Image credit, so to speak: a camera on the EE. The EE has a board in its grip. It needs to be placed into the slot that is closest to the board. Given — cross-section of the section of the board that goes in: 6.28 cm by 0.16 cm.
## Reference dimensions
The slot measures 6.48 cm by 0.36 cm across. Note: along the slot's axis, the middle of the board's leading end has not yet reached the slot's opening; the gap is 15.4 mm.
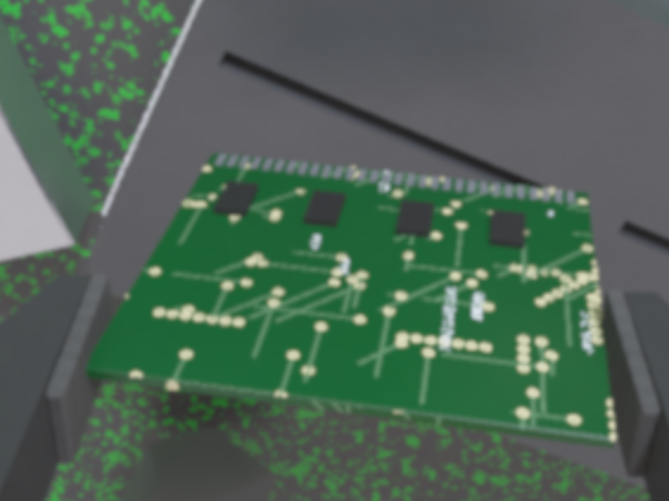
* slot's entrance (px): (387, 128)
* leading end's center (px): (396, 175)
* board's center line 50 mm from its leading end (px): (346, 386)
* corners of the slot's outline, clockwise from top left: (225, 50), (547, 187), (537, 200), (217, 66)
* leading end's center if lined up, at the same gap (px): (387, 179)
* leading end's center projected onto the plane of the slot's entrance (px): (396, 125)
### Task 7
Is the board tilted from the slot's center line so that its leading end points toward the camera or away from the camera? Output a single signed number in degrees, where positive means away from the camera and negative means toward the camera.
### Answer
6
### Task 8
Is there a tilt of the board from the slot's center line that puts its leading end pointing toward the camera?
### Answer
no
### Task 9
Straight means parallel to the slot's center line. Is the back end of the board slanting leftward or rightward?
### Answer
It slants leftward.
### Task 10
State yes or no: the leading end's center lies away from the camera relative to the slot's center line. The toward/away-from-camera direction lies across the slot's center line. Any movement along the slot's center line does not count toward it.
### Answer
no
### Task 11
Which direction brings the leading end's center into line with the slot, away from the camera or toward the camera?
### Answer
away
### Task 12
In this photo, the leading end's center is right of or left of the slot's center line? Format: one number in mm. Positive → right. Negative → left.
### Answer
1.5
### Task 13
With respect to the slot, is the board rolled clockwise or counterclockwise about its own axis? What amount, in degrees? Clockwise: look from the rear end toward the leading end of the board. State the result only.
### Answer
counterclockwise, 24°
